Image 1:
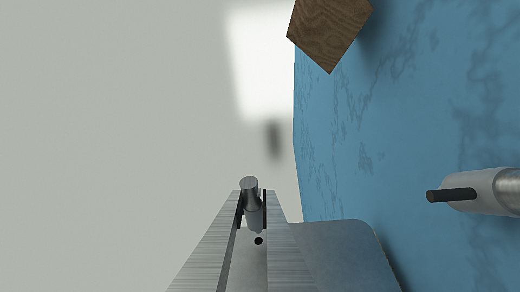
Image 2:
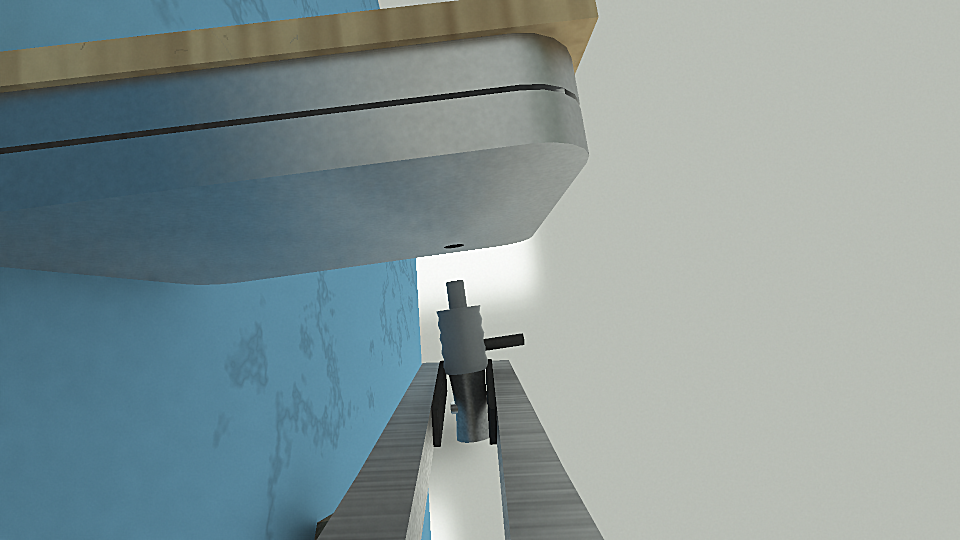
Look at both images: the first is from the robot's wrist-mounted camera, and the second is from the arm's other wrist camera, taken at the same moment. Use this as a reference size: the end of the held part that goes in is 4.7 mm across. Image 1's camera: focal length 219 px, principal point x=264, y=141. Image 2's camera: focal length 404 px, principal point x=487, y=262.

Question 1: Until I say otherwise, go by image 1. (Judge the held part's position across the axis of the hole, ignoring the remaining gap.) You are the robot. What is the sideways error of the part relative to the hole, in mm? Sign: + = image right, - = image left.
+1.3 mm
